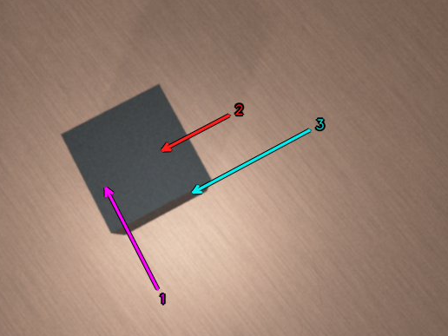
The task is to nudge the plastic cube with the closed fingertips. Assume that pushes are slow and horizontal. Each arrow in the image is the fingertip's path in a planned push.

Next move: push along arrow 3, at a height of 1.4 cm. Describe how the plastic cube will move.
It slides, and turns clockwise by about 30° (seen from above).
